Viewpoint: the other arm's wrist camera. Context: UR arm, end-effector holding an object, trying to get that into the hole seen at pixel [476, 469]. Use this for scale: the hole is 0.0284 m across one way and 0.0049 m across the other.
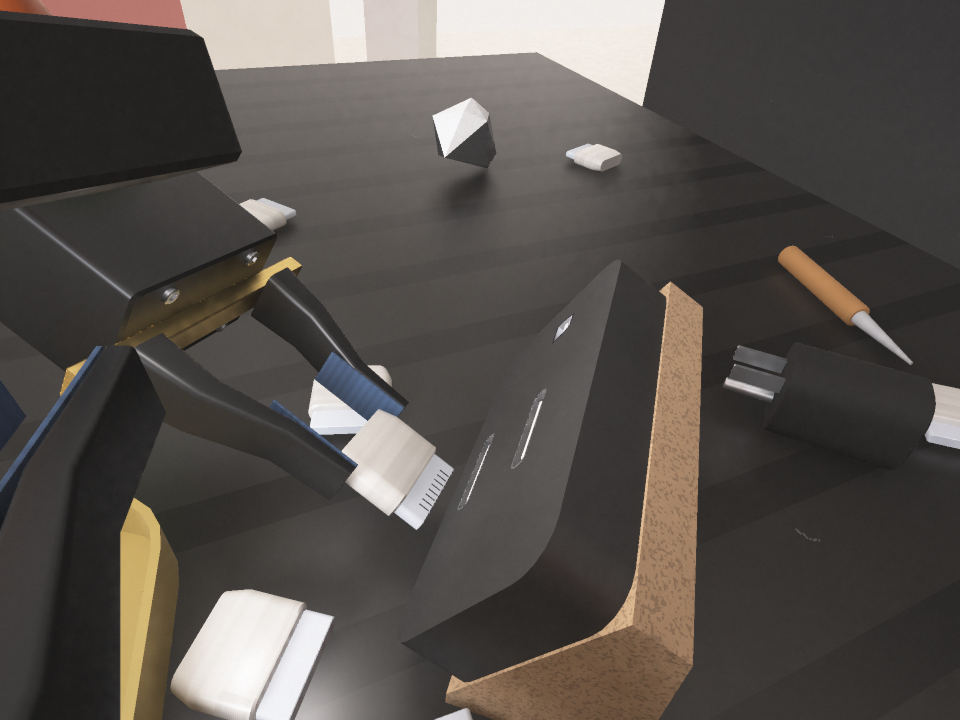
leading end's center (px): (436, 498)
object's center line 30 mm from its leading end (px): (359, 437)
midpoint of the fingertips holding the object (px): (372, 447)
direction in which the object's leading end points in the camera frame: [0.78, 0.62, 0.04]
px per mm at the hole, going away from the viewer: 0.9
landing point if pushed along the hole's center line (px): (446, 504)
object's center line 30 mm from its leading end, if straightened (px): (355, 443)
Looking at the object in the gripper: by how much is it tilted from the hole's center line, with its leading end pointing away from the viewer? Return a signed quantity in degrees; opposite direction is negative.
-6
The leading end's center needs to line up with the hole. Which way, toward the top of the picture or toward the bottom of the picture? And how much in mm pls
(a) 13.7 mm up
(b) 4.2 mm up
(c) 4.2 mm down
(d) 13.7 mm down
a
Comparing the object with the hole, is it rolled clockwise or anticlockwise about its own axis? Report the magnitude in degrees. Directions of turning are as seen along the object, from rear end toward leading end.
anticlockwise, 9°
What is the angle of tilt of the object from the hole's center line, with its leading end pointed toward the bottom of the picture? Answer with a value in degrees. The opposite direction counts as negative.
4
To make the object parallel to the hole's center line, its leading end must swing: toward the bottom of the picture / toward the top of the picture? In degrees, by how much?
up, 4°
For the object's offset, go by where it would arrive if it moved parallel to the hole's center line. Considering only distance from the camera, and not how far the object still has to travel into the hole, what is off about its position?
It is too far from the camera
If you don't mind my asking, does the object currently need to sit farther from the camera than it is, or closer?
closer
